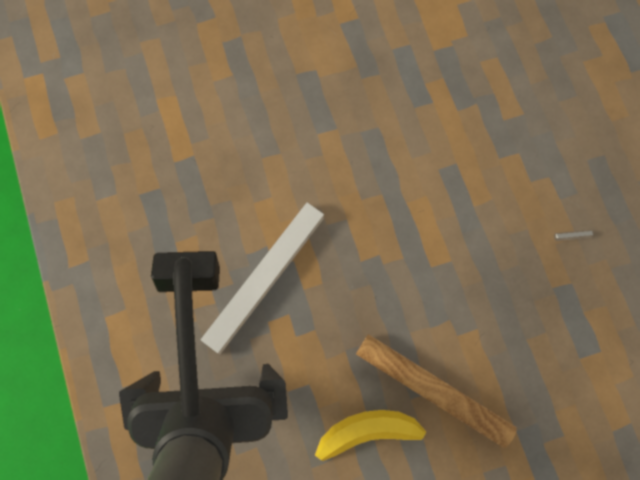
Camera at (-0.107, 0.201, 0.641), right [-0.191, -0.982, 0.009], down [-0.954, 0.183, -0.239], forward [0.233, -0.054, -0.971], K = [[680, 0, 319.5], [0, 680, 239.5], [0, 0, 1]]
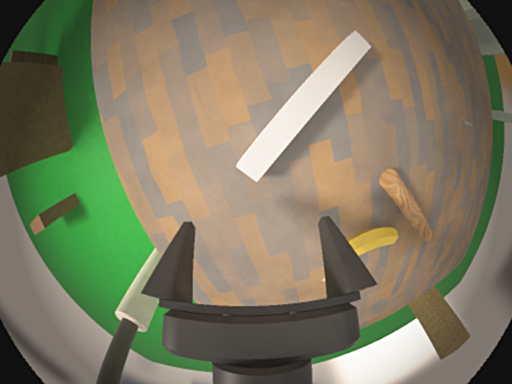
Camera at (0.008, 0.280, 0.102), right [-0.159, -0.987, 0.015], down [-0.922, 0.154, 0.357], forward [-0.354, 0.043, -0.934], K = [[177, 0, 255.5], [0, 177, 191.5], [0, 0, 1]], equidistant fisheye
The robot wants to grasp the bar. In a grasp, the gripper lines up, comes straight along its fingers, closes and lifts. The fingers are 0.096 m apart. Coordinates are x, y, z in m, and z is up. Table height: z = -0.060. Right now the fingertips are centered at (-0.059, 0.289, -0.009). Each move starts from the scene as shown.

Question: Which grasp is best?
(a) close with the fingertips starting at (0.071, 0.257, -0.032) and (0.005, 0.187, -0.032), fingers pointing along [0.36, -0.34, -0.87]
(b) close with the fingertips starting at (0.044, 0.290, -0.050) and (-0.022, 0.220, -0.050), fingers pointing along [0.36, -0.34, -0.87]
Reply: (b)

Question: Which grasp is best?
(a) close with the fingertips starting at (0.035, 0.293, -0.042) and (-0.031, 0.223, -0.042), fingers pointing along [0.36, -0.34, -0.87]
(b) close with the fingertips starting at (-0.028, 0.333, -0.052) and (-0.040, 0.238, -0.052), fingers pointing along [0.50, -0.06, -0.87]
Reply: (a)

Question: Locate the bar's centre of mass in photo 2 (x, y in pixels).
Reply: (310, 95)

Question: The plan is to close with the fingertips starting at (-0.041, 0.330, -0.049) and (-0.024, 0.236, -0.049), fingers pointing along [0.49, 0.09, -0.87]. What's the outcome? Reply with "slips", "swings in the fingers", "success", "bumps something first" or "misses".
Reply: slips

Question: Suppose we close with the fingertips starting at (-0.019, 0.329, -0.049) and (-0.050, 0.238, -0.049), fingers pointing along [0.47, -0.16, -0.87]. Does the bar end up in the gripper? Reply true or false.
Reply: false

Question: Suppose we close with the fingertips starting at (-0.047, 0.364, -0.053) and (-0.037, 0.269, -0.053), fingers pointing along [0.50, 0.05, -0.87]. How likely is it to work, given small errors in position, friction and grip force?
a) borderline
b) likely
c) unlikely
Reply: c

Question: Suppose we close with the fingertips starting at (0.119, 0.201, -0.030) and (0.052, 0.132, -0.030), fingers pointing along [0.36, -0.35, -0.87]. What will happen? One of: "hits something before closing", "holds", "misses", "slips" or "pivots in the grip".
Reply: misses

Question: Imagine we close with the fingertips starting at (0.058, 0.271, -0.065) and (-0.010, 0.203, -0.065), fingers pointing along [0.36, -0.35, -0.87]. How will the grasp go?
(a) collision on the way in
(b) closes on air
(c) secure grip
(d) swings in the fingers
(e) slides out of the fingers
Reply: a

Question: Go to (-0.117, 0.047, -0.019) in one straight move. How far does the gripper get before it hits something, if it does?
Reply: All the way

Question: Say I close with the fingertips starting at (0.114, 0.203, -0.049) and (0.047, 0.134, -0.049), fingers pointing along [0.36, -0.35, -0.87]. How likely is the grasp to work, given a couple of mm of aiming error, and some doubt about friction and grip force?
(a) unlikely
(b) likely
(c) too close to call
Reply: b

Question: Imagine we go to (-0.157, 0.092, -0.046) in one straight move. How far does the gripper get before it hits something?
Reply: About 0.172 m
